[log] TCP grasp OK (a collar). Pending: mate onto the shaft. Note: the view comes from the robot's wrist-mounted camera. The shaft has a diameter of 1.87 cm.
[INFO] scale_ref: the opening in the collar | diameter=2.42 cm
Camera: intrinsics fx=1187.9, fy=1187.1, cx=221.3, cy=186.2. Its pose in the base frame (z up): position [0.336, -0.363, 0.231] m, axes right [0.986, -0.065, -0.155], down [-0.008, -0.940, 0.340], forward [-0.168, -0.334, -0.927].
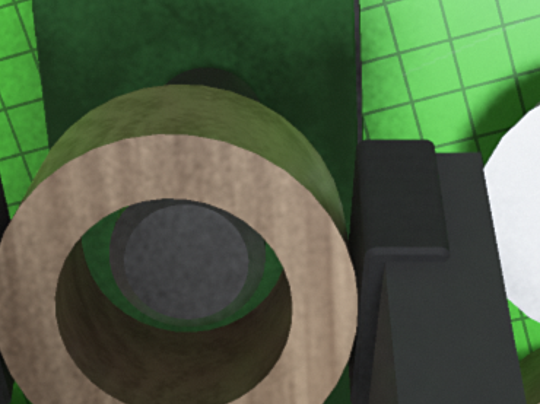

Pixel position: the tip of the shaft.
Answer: (186, 262)
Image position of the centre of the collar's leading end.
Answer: (184, 238)
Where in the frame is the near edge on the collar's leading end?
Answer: (208, 85)
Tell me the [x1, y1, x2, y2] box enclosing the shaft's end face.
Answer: [124, 204, 248, 318]
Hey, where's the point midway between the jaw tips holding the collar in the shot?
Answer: (180, 224)
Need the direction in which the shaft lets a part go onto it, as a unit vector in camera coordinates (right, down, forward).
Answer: [0.03, -0.34, 0.94]
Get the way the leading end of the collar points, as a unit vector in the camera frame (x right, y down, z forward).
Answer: [0.03, -0.34, 0.94]
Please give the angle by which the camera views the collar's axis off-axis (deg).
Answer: 22 degrees
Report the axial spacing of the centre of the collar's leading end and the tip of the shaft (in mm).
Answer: 0.2 mm
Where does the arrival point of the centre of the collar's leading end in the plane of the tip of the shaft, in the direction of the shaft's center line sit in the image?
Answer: (184, 238)
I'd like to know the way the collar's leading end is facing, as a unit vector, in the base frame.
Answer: [-0.13, 0.00, -0.99]
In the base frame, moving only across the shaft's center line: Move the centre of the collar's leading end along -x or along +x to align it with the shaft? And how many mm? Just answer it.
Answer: -x, 0.1 mm
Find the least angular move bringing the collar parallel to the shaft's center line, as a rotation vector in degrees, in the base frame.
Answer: [0, 0, 0]
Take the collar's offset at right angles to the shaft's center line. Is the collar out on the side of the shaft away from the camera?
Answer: No
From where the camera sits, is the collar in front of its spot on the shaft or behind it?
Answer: in front
